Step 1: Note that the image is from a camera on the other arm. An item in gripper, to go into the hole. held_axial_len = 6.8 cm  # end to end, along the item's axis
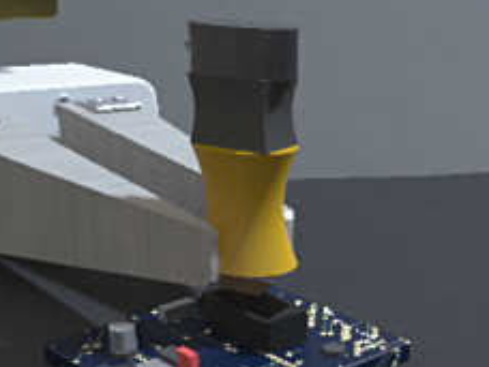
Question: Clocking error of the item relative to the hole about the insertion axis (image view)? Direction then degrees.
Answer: CCW 19 deg

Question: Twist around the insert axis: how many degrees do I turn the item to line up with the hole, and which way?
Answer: 19°, clockwise

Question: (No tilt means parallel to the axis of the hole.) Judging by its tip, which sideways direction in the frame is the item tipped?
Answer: Left

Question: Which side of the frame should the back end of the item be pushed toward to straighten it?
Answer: Left

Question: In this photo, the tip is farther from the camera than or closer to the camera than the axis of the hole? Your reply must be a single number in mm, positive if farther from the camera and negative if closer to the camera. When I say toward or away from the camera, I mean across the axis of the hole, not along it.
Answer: +4

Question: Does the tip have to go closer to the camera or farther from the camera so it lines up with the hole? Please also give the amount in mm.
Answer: 4 mm closer
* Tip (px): [246, 289]
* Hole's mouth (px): [253, 301]
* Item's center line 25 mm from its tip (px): [244, 199]
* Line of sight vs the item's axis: 70°
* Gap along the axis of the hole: 2 mm
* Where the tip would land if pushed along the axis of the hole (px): [246, 295]
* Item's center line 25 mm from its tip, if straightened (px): [242, 200]
